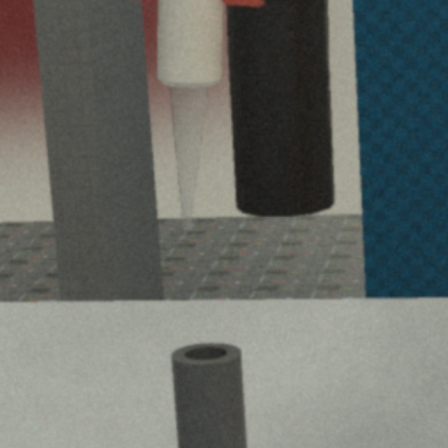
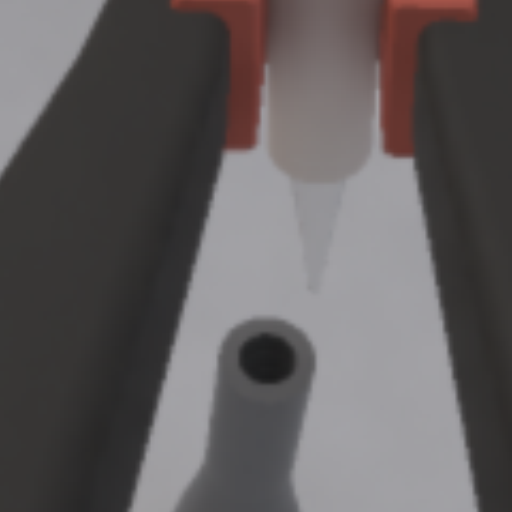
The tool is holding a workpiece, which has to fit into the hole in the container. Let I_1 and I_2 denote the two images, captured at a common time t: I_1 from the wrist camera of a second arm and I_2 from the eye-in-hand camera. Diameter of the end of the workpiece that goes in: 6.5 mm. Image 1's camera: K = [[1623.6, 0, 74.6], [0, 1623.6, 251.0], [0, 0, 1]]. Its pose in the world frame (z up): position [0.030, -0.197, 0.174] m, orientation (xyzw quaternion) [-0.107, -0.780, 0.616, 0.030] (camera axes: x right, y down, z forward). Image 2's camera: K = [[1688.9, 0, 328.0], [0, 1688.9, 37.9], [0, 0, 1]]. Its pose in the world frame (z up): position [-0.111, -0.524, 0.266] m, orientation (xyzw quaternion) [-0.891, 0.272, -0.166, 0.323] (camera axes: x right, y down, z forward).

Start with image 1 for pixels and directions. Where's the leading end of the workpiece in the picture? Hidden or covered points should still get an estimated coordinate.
(186, 228)

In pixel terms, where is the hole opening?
(206, 353)

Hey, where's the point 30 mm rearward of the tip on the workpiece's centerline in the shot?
(189, 48)

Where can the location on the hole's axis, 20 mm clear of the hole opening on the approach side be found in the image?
(197, 236)

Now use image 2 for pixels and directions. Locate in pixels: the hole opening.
(267, 358)

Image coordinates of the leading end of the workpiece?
(313, 288)

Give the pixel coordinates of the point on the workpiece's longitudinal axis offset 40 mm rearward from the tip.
(323, 41)

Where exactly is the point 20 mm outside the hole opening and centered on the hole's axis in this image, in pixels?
(284, 263)

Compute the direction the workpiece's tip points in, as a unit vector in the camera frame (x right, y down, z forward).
[-0.03, 0.67, 0.74]

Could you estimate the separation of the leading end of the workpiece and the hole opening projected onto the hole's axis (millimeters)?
20.5 mm

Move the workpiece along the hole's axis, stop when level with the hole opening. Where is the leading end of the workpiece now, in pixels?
(294, 385)

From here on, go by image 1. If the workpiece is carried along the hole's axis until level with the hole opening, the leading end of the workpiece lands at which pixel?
(195, 346)

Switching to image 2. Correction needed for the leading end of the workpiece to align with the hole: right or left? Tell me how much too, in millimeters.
left, 3.7 mm

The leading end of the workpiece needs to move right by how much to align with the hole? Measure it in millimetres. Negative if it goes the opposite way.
-3.7

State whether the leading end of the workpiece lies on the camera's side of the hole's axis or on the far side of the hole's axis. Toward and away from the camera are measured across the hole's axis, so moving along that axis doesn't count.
camera's side

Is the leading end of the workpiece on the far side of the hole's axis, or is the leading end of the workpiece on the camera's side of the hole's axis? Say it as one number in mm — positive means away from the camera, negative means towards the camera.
-2.9

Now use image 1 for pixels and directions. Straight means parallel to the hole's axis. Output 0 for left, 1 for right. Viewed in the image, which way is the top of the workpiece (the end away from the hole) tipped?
1

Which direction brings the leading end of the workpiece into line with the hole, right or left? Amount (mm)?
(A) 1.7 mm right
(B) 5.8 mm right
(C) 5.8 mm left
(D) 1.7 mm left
A
